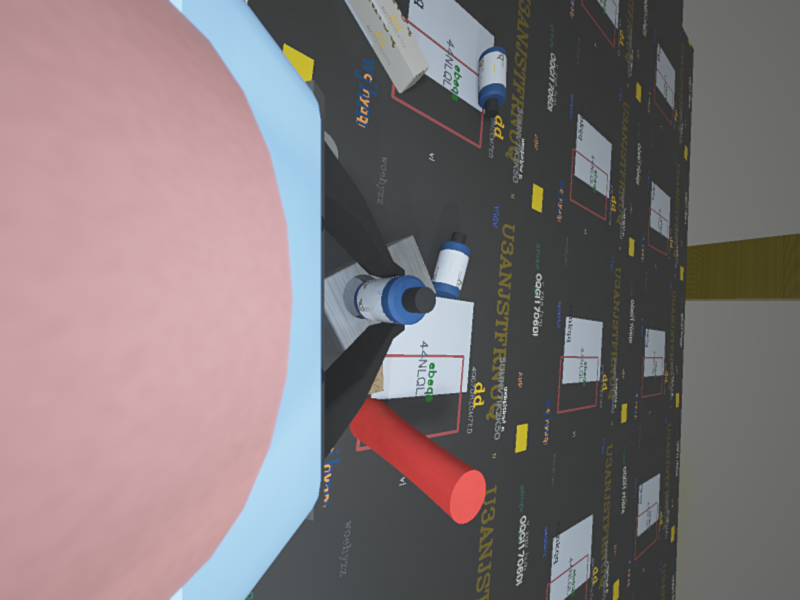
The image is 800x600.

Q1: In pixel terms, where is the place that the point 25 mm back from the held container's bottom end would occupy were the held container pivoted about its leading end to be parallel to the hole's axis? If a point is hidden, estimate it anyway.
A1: (390,300)

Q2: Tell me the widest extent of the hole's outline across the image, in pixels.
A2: 45 px

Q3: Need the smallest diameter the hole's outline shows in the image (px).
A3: 40 px

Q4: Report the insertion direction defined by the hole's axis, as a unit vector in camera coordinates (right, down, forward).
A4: [-0.53, 0.00, 0.85]

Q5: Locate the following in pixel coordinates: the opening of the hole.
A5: (364,296)

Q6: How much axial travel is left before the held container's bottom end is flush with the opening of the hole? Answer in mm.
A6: 2 mm

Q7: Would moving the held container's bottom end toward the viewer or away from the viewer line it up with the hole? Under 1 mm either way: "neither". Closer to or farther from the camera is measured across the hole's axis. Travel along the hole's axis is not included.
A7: Toward

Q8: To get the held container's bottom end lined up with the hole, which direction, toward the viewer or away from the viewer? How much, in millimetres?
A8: Toward, 4 mm

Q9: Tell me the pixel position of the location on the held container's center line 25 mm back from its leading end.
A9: (390,300)

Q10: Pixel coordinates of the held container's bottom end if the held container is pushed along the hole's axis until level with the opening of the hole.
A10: (369,300)

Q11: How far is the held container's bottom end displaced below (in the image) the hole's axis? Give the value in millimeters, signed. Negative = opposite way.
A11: 2

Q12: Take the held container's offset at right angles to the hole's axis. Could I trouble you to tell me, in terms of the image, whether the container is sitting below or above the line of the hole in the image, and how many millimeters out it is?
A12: Below, 2 mm

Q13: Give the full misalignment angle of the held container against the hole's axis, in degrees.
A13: 0 degrees
